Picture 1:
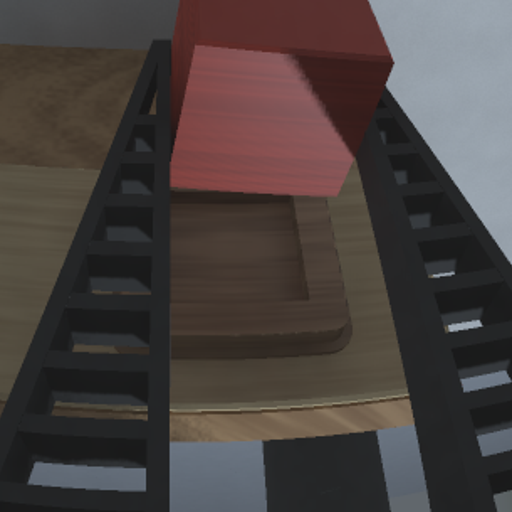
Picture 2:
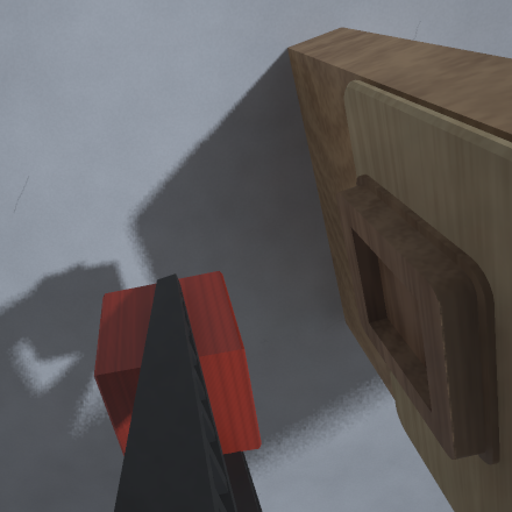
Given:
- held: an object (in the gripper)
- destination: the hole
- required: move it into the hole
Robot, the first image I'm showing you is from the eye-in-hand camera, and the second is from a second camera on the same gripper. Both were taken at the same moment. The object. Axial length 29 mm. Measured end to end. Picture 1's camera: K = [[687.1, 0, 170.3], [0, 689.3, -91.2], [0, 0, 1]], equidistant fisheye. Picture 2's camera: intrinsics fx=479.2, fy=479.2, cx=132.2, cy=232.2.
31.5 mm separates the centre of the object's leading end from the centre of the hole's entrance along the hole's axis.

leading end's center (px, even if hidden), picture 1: (245, 134)
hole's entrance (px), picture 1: (230, 243)
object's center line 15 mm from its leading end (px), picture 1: (265, 66)
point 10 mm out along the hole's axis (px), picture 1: (235, 213)
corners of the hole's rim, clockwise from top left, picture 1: (160, 190), (291, 189), (309, 300), (158, 303)
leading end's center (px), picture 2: (240, 354)
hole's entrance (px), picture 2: (388, 313)
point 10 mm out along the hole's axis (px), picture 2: (340, 327)
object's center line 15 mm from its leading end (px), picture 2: (173, 366)
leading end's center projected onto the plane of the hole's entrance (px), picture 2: (388, 313)
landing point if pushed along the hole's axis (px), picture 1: (229, 242)

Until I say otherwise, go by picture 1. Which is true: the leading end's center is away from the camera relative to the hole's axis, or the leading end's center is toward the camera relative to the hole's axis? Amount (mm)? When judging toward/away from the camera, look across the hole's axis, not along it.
0.3 mm away

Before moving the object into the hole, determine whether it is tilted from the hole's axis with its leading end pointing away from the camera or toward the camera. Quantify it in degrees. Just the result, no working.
2° toward

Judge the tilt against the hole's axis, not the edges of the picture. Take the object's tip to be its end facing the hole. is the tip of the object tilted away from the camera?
no

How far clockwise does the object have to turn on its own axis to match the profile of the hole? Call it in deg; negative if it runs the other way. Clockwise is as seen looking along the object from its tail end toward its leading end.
0
